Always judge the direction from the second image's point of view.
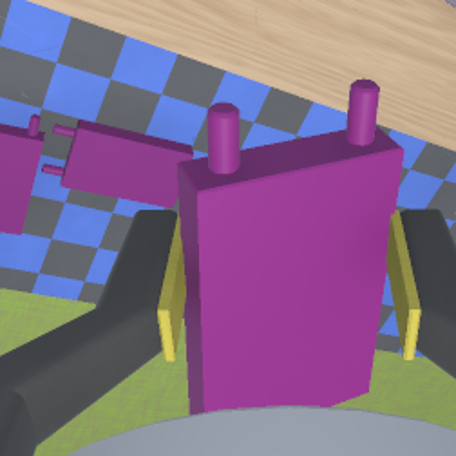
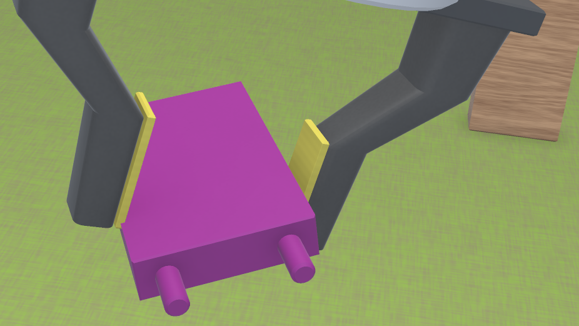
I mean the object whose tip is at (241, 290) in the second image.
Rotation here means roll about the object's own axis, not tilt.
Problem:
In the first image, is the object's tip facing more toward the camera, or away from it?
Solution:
toward

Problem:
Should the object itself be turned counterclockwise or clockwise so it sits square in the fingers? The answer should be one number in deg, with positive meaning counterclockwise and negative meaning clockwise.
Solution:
-25
